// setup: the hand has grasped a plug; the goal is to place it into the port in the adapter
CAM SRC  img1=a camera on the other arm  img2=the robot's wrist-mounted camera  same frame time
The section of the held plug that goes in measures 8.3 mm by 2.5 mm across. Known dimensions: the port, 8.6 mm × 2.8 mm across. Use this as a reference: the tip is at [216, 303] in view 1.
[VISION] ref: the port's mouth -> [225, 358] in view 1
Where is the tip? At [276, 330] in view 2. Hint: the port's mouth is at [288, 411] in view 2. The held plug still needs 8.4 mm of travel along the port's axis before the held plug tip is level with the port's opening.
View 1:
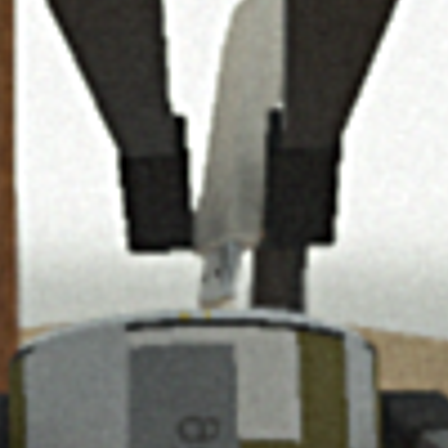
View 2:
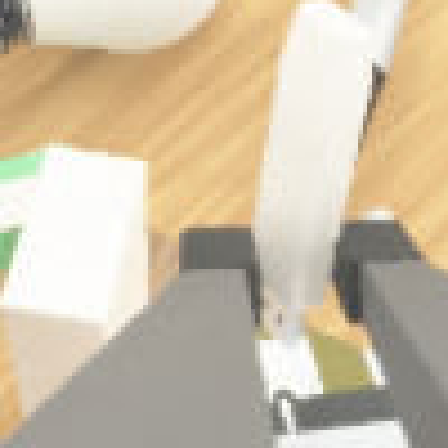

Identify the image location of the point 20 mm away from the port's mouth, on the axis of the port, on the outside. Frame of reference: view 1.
[220, 199]
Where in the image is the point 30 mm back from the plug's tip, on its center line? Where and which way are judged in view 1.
[247, 81]
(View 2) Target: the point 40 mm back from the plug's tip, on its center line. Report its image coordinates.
[332, 34]
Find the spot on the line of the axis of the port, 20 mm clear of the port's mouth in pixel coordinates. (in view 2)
[287, 282]
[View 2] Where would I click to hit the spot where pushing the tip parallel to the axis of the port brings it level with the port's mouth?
[277, 381]
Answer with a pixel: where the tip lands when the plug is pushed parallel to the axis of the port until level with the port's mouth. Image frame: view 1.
[218, 368]
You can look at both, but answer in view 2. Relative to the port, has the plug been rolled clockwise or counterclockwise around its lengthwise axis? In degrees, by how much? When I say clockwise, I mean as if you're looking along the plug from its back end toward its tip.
Counterclockwise, 21 degrees
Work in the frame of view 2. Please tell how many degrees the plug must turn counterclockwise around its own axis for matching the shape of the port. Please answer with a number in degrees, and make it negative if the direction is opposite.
-21
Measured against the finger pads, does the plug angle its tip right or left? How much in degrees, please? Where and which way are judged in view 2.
Left, 9 degrees
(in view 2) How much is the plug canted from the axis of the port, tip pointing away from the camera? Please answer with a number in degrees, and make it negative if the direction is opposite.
-2
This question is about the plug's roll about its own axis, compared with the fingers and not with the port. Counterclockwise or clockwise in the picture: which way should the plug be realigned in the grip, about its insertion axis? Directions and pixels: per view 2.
clockwise
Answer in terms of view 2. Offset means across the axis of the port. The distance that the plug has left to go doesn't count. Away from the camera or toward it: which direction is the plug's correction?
Toward the camera.
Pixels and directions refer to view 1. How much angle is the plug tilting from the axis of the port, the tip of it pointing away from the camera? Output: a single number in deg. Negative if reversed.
-1
